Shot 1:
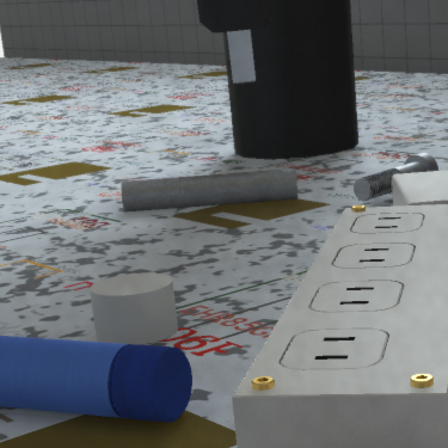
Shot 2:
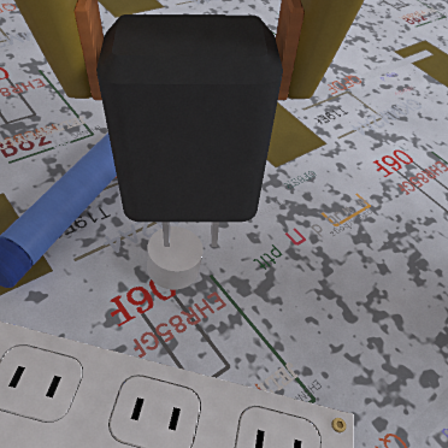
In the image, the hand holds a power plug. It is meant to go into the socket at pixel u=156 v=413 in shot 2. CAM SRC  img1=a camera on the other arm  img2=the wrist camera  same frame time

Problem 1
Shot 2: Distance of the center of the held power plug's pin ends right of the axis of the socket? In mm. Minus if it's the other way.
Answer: +0.9
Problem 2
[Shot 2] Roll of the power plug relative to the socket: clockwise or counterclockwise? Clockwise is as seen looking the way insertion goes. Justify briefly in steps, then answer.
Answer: Across its leading end, its midline runs from x=164, y=238 to x=216, y=238
Matched to the socket, that would run from x=165, y=234 to x=216, y=243
So it's rolled about 13° counterclockwise
Final answer: counterclockwise
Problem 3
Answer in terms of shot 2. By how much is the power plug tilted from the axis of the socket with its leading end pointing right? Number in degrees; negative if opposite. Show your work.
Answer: Leading end at x=190, y=238
50 mm back along its center line: x=189, y=57
If it were straight, that would be at x=222, y=63
The difference has a component of 33.6 px left
At about 5.71 px/mm, that's 33.6 / 5.71 = 5.9 mm
Its back end leans asin(5.9 / 50) = 7° that way, so its leading end points right
Final answer: +7
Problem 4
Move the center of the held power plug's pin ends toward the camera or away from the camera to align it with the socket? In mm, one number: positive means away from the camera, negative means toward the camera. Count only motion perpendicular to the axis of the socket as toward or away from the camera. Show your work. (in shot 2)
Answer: Shot 2: leading end at x=190, y=238, socket at x=156, y=413
Shot 1: leading end at x=243, y=77, socket at x=374, y=255
Let g be the gap along the axis, d the offset away from shot 2's camera, and s the offset to the right in shot 2
s ≈ 0.9 mm
In shot 2 it looks 45.9 mm out along the axis: 0.25 g + 0.97 d - 0.01 s = 45.9
In shot 1 it looks 51.6 mm out along the axis: 0.97 g + 0.01 d + 0.24 s = 51.6
Solving: g = 52.6 mm, d = 33.8 mm
Final answer: -33.8
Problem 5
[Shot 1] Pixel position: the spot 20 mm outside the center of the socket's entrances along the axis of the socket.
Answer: x=370, y=186
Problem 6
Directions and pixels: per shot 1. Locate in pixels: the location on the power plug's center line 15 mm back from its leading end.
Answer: x=237, y=22
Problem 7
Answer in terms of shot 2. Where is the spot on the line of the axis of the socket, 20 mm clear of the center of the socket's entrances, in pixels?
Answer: x=159, y=395
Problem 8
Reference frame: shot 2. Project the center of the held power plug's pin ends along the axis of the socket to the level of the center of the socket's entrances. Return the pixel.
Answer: x=174, y=324
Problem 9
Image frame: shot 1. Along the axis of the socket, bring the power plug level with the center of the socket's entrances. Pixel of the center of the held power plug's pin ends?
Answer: x=260, y=260
